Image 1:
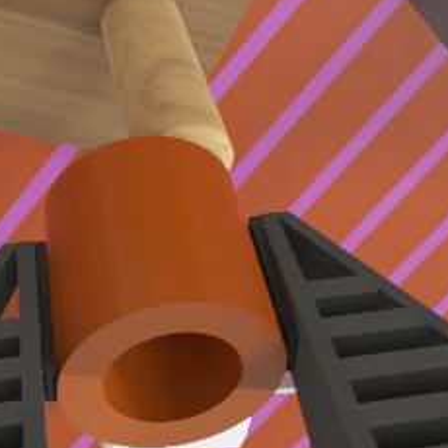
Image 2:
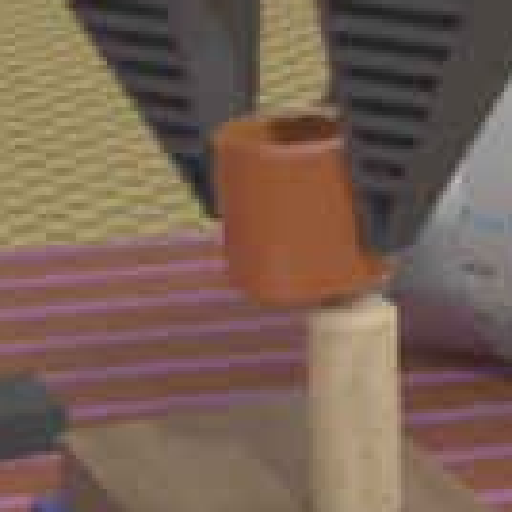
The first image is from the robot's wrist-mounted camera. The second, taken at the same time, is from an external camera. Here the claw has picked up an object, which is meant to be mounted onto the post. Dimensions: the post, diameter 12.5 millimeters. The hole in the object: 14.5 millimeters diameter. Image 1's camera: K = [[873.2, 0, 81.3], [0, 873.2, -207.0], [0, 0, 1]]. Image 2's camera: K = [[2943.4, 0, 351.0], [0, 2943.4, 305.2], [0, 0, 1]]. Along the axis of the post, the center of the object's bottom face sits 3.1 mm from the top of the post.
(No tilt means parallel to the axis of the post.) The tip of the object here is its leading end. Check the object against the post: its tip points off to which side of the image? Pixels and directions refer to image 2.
Right

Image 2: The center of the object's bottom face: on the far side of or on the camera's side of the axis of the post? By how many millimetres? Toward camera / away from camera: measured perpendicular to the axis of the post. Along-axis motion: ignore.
far side, 4.2 mm
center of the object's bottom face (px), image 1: [139, 205]
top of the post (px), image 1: [189, 172]
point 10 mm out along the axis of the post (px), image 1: [211, 240]
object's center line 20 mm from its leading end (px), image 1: [171, 371]
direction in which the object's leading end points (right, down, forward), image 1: [-0.11, -0.42, 0.90]
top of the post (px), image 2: [351, 302]
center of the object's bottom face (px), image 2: [309, 272]
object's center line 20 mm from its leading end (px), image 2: [298, 135]
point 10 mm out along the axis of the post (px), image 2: [350, 233]
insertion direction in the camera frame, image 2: [0.02, 0.94, 0.33]
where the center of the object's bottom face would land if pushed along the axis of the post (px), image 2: [310, 293]
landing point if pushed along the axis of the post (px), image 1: [134, 185]
